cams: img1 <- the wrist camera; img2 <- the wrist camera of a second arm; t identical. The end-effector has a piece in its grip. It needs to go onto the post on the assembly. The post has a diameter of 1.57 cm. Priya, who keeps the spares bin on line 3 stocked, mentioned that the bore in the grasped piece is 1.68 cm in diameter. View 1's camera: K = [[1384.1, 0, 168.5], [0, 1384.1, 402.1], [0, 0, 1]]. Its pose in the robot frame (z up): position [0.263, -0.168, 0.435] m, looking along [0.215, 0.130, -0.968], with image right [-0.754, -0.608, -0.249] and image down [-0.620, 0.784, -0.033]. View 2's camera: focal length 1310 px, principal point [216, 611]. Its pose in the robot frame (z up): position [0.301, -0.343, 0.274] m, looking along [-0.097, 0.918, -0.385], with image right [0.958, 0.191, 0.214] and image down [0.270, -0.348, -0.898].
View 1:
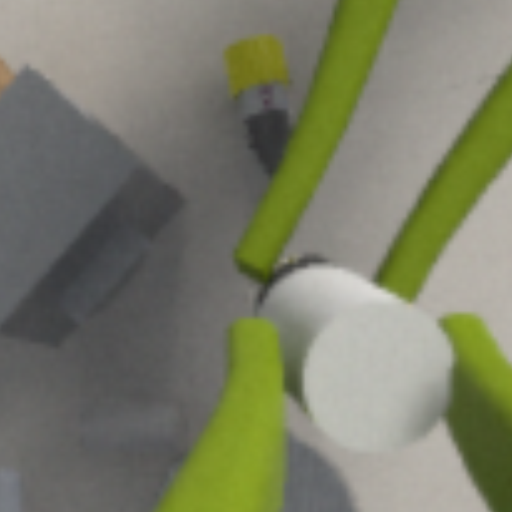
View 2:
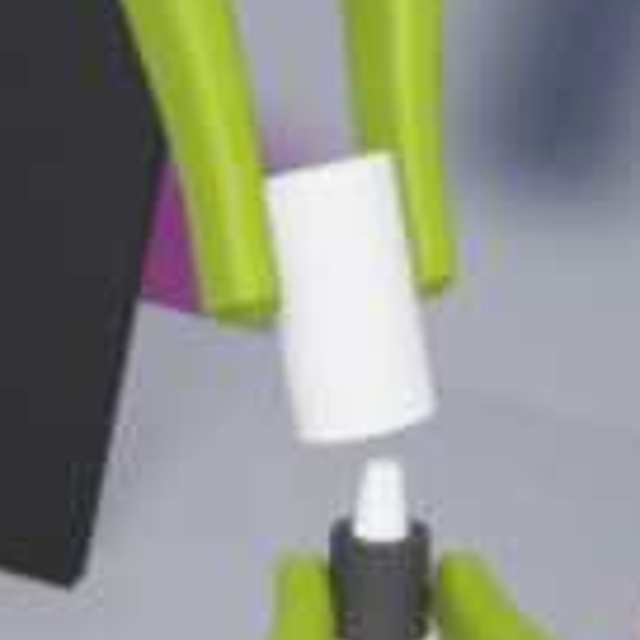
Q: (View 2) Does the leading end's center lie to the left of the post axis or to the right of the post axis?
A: Left

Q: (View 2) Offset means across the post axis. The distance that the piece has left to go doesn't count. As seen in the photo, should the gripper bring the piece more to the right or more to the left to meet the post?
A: It should bring it more to the right.

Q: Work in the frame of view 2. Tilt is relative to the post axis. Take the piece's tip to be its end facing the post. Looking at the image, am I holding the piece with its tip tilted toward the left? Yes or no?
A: No

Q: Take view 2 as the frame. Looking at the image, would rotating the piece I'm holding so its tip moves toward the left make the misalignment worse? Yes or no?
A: No

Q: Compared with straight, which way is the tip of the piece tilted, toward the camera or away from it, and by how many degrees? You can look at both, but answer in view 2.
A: Toward the camera, 3°

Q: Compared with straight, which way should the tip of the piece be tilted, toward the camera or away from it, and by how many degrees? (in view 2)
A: Away from the camera, 3°

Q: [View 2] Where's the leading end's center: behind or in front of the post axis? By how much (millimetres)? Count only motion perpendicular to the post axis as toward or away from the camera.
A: Behind, 3.2 mm
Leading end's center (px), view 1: [319, 330]
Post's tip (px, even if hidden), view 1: [315, 303]
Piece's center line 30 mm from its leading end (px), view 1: [371, 370]
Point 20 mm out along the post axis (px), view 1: [325, 301]
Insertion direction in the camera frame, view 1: [0.04, -0.06, 1.00]
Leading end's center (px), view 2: [366, 422]
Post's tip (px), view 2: [383, 463]
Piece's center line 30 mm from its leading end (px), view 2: [324, 202]
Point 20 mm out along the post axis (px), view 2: [388, 318]
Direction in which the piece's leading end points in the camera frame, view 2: [0.22, 0.92, 0.33]
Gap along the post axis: 4.9 mm
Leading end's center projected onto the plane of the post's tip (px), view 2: [365, 455]
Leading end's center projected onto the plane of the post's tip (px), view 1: [316, 330]
